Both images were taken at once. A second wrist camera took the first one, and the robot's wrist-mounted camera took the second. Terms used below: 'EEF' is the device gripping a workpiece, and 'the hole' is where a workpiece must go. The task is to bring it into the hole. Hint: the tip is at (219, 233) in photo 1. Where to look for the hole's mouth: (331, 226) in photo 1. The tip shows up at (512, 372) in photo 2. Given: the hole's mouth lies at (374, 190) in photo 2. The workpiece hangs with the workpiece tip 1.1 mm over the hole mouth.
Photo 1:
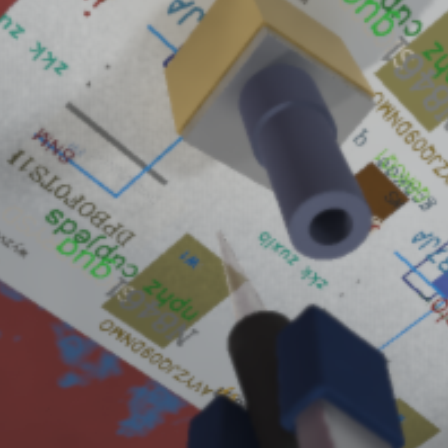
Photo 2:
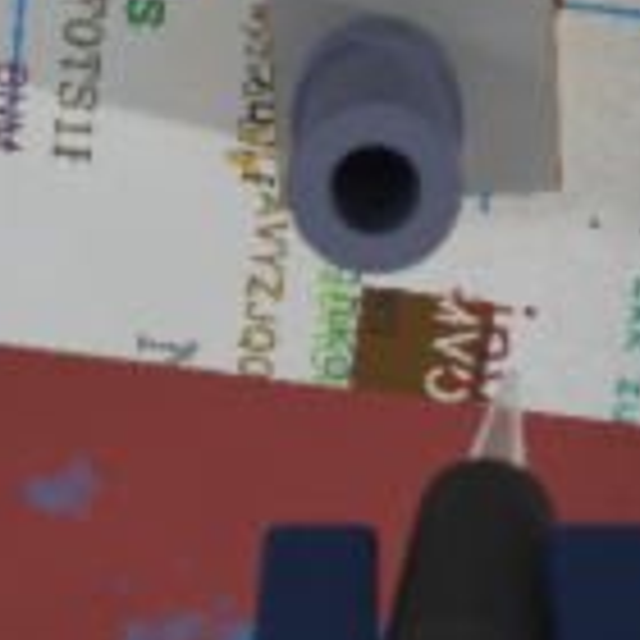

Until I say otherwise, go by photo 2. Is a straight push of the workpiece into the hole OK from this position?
No. Tilt the workpiece's back end 7° right, pivoting on its tip. Move the workpiece 15.1 mm left and 25.5 mm towards the camera. Then slide it straight in.
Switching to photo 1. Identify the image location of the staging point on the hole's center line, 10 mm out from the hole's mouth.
(340, 249)
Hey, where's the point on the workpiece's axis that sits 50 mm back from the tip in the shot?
(264, 348)
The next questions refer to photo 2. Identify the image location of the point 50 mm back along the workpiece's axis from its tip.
(484, 535)
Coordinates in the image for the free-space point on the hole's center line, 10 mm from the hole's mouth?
(373, 207)
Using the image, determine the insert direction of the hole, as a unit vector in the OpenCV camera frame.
[0.00, -0.24, 0.97]
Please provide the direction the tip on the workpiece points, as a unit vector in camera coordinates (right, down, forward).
[0.12, -0.26, 0.96]
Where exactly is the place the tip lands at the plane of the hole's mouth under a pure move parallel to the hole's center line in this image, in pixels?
(511, 369)
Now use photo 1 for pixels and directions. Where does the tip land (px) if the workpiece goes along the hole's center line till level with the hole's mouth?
(218, 231)
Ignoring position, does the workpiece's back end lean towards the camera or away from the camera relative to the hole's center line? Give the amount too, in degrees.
Towards, 5°
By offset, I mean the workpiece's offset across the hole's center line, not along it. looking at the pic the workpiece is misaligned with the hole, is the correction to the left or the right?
to the right
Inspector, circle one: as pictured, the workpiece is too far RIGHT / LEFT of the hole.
Left
